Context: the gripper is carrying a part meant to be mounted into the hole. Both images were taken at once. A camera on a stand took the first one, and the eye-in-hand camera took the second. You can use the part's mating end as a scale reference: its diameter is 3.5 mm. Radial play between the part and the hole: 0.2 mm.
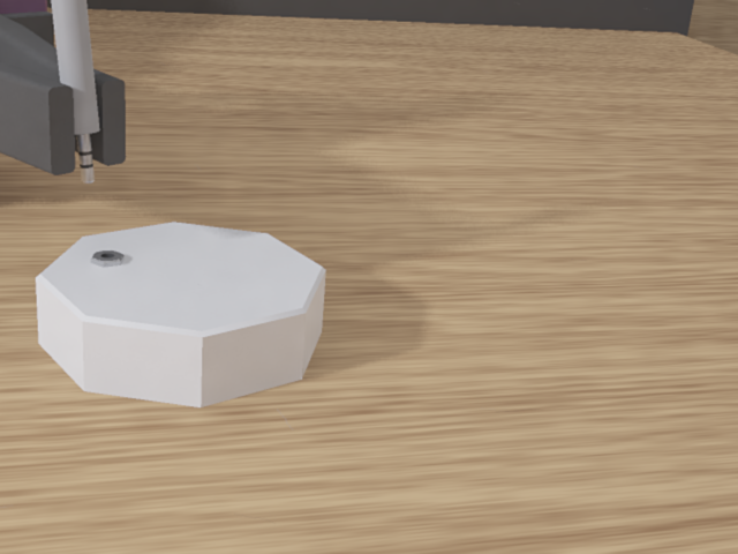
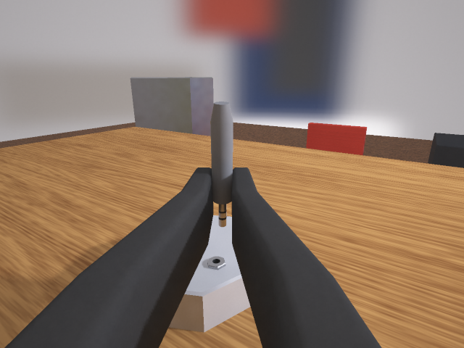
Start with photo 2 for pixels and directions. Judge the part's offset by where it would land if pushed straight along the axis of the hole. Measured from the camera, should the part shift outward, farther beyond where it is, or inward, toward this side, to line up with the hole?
Outward
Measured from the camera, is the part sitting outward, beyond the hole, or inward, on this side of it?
Inward
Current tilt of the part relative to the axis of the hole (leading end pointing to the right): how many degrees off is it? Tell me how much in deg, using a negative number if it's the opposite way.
0
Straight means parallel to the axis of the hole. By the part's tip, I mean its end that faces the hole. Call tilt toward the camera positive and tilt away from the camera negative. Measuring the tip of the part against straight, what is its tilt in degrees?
-7°
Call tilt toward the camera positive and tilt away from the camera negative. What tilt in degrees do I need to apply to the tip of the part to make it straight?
+7°
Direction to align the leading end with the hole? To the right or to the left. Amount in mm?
3 mm left
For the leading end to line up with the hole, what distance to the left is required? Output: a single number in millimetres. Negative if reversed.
3
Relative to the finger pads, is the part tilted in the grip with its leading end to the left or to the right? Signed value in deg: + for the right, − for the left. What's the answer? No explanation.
-1
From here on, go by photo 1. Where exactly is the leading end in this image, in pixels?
(88, 182)
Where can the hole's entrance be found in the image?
(107, 255)
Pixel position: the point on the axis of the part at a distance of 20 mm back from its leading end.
(80, 108)
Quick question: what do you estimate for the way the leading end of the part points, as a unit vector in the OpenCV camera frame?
[0.02, 0.95, 0.32]
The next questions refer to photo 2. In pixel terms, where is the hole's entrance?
(216, 261)
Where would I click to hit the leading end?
(222, 225)
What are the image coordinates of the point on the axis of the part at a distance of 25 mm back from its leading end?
(222, 176)
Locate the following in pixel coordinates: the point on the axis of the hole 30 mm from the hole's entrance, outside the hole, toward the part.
(214, 205)
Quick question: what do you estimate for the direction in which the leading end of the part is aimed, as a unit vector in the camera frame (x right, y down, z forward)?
[-0.01, 0.90, 0.43]
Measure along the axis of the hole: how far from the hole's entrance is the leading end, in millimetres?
21 mm
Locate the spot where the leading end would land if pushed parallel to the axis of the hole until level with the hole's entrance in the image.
(223, 265)
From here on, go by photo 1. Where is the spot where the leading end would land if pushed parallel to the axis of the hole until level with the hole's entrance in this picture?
(90, 254)
